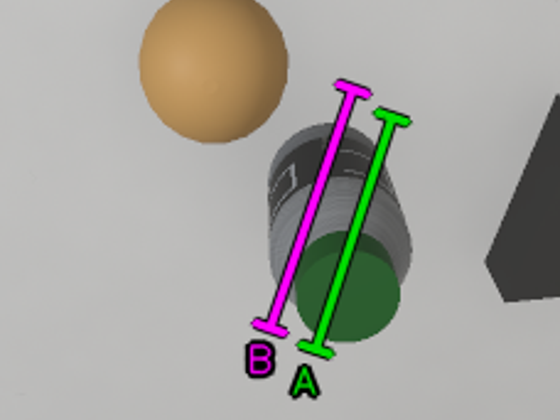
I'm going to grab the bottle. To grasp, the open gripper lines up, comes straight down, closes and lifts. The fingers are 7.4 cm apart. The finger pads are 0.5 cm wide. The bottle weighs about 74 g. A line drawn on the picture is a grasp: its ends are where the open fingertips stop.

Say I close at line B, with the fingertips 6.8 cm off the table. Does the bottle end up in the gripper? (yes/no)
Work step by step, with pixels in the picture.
Open fingertips: [270, 328] and [352, 89]
Way in: clear.
The fingers overlap it by 2.1 cm from their tips.
They meet a corner or a slope.
That's too steep for friction to hold.
Answer: no
